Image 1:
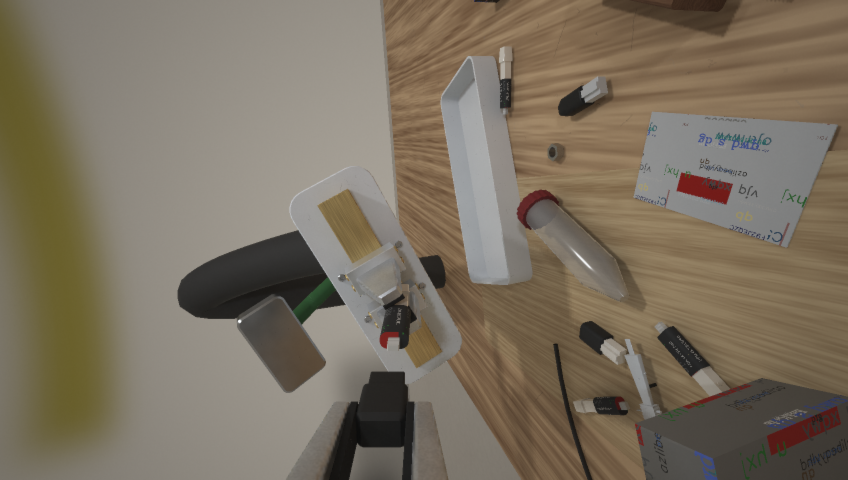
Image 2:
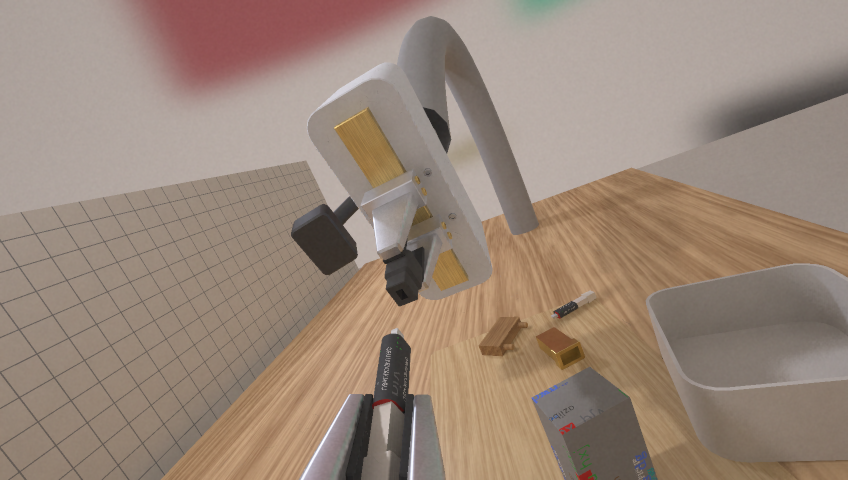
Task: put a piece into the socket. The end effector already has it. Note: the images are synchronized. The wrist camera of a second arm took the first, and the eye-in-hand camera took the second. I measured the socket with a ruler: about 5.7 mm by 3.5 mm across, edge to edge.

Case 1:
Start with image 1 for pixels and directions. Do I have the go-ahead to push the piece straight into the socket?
Yes. It's lined up and straight, so push it straight in.

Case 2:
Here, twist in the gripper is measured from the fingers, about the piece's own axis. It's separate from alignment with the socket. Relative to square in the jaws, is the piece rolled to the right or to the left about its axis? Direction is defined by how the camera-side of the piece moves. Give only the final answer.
Right
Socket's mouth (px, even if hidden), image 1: [388, 382]
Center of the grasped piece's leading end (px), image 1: [392, 348]
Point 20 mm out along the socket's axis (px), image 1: [392, 351]
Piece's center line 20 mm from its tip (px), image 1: [396, 325]
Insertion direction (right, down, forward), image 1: [0.00, 0.27, -0.96]
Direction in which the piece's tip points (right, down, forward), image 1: [0.00, 0.27, -0.96]
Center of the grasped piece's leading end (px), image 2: [397, 332]
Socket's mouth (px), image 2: [401, 294]
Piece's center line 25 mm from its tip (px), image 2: [392, 388]
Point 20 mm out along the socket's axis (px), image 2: [398, 327]
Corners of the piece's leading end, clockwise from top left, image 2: [391, 329], [397, 327], [403, 335], [397, 337]
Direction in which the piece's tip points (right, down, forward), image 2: [0.02, -0.54, 0.84]
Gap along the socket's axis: 23 mm
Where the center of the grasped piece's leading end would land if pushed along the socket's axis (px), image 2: [401, 294]
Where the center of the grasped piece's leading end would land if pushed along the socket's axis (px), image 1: [387, 382]

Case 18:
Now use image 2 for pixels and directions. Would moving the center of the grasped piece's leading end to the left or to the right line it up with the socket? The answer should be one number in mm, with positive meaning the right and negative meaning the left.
0
